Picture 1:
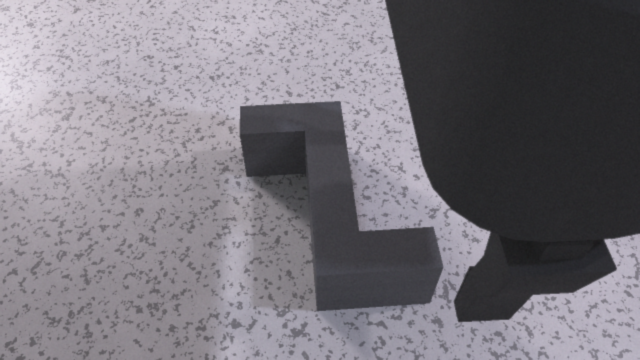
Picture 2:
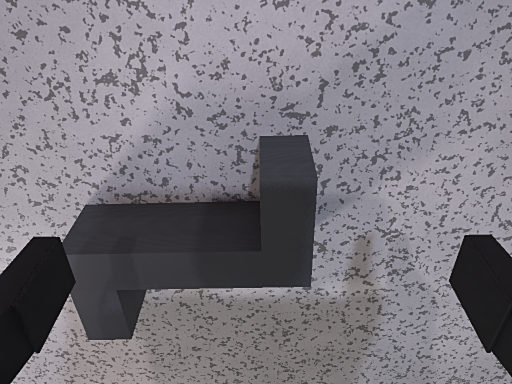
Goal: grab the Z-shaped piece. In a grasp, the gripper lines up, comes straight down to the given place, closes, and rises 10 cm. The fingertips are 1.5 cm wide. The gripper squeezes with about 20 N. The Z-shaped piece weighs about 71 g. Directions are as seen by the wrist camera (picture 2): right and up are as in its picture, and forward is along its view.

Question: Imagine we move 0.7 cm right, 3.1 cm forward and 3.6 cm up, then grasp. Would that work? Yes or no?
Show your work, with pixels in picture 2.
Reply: Open fingertips: (136, 128) and (428, 126)
Their height above the table: 1.7 cm
Way in: clear.
Between the pads: nothing. They close 0.4 cm to the side of it.
Answer: No

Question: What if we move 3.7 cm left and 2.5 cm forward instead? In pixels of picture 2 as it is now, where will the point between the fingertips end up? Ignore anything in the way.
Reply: (137, 245)

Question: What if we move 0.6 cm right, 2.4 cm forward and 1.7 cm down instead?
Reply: (281, 303)
